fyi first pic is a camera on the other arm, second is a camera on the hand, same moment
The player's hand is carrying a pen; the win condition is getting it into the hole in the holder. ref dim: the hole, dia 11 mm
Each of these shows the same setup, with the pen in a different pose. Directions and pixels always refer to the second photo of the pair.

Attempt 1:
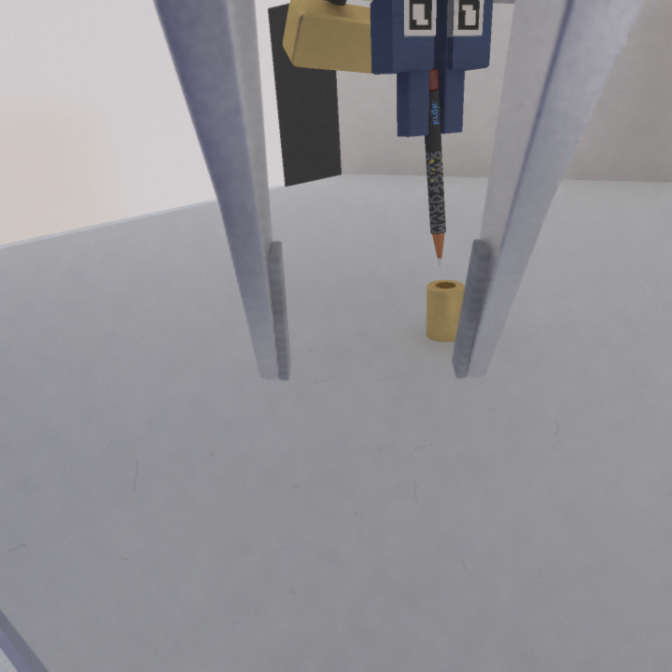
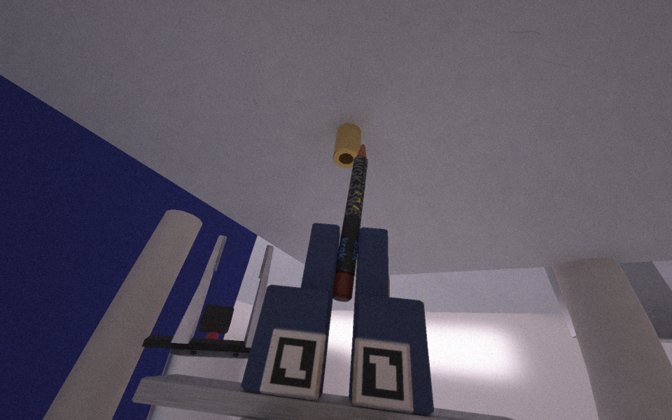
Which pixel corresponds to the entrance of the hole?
[346, 158]

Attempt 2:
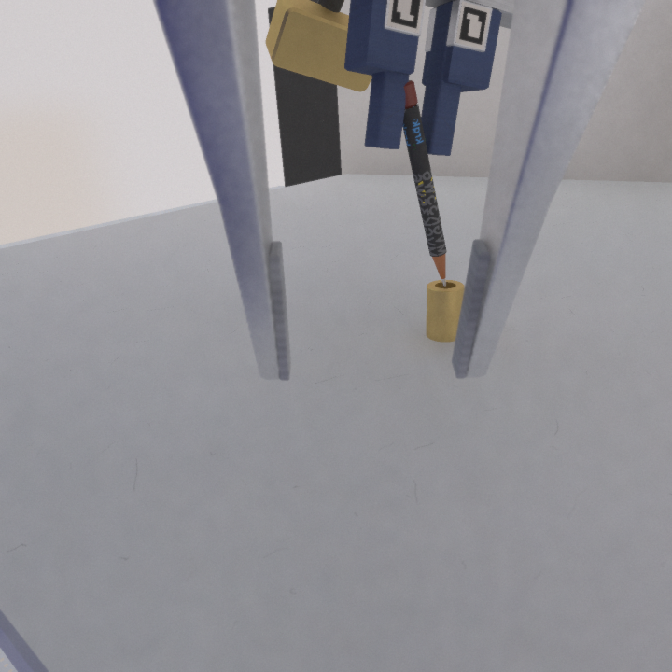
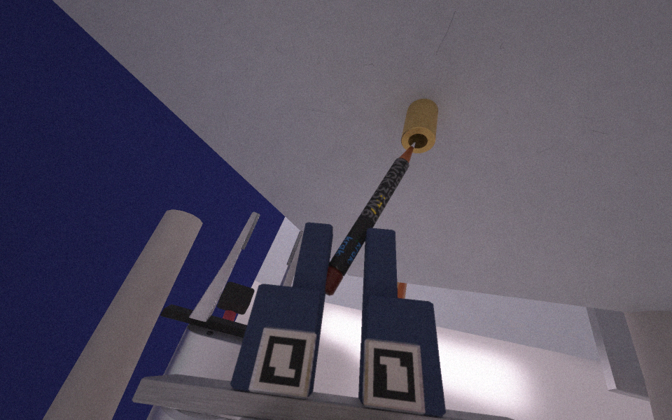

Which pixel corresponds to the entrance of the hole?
[417, 141]

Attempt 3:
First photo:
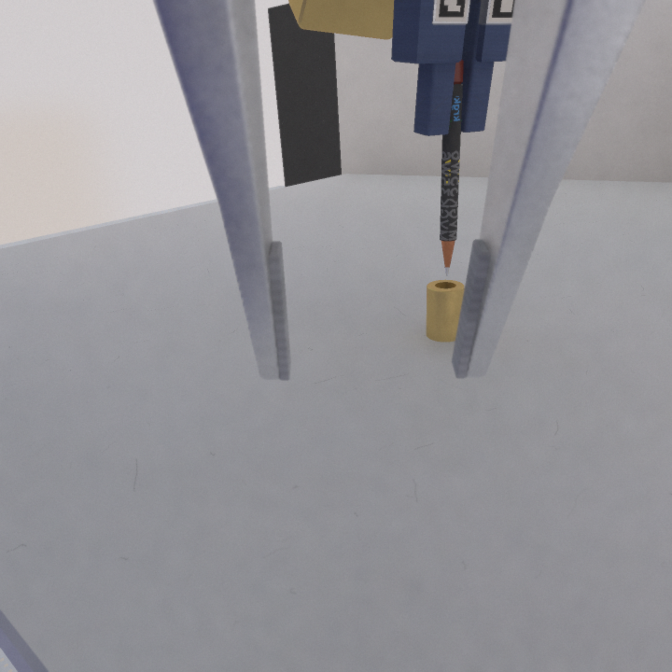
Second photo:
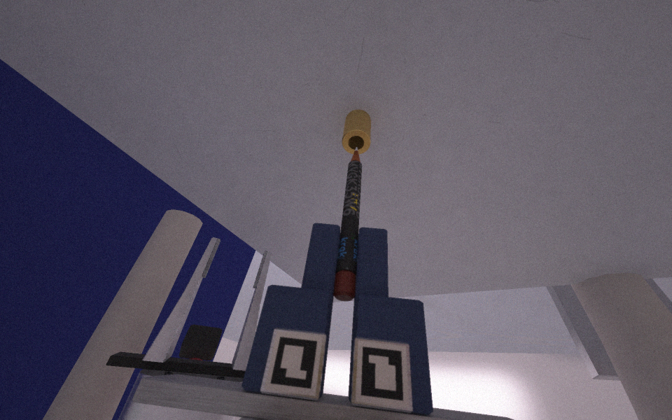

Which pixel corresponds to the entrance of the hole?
[356, 143]
